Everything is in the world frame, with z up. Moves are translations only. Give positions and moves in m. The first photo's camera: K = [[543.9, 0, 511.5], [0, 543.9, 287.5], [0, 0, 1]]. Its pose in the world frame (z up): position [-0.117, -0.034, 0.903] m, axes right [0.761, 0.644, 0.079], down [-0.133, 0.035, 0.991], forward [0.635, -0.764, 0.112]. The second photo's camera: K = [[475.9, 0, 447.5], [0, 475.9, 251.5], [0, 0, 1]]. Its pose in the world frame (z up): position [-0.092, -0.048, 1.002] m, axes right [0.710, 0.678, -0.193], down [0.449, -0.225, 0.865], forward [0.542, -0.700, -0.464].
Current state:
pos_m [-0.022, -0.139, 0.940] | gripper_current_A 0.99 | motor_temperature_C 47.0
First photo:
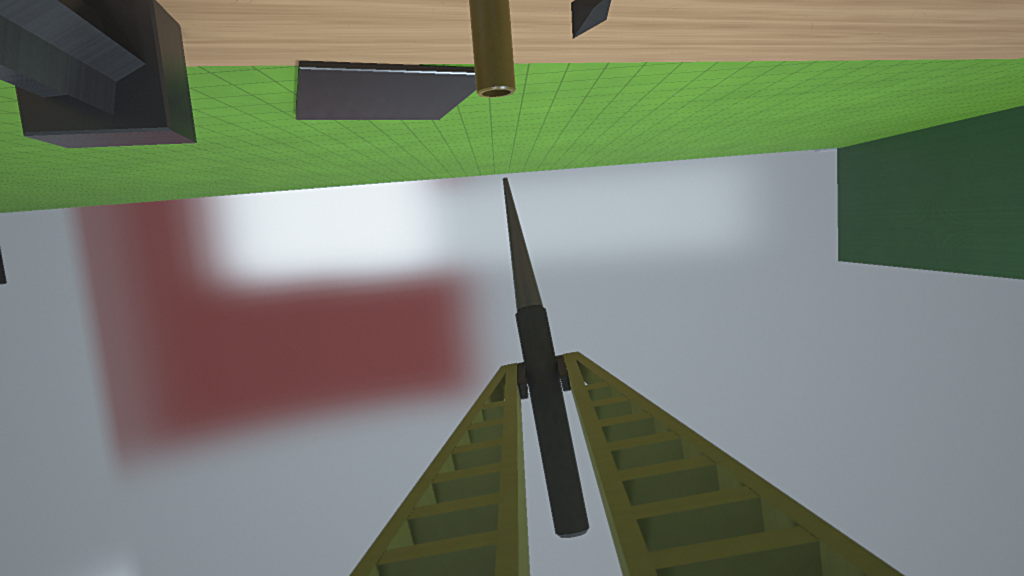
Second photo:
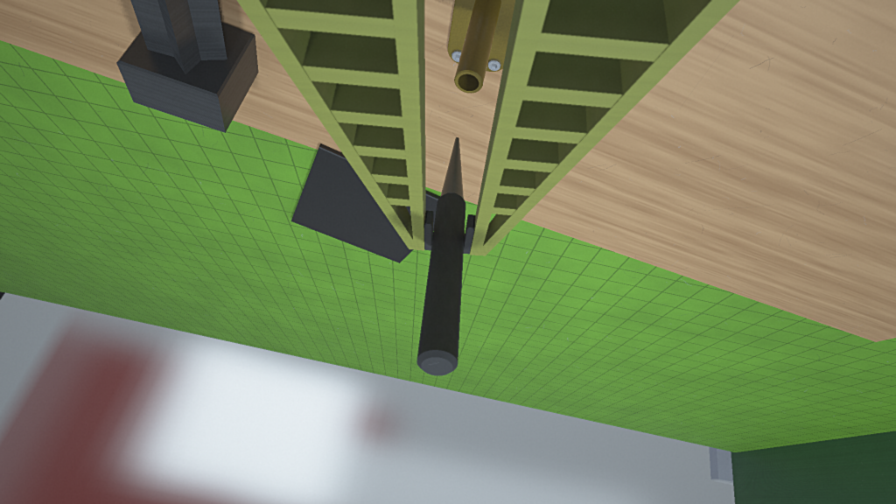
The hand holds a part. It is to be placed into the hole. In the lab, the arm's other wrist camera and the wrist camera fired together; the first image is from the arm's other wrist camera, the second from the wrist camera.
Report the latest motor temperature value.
47.0 C
